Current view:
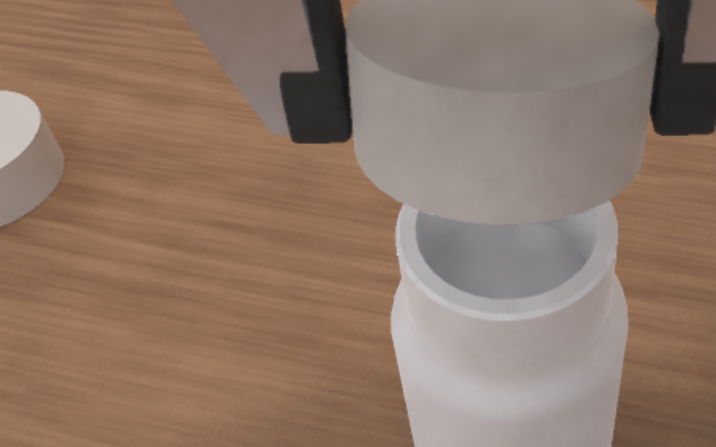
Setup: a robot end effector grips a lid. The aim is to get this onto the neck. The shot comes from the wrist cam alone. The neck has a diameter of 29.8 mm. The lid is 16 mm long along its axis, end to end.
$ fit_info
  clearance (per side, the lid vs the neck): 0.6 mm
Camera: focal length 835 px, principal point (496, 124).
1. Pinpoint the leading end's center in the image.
(499, 140)

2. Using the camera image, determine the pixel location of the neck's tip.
(506, 223)

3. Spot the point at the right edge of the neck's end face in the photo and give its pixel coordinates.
(613, 219)

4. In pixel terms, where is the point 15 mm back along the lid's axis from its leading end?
(502, 25)

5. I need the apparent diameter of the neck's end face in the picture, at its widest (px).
214 px

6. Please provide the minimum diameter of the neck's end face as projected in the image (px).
165 px

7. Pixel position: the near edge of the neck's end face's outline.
(509, 313)

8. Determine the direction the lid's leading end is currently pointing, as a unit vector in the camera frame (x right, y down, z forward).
[-0.02, 0.86, 0.50]

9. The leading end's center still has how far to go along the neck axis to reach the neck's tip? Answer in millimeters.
15.4 mm

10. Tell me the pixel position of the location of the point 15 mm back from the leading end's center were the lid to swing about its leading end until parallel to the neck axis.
(495, 41)

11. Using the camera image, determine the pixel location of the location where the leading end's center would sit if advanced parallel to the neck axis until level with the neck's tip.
(502, 222)

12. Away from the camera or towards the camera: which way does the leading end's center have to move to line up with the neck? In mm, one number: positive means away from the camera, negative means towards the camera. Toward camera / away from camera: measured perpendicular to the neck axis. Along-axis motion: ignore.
-0.2

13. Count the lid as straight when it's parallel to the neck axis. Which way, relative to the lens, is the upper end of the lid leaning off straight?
Away from the lens

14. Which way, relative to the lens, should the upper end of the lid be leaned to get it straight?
Toward the lens

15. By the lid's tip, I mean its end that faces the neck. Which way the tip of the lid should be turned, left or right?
It should be turned to the right.

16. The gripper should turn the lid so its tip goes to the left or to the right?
So the tip goes to the right.

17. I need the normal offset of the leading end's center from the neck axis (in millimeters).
0.6 mm
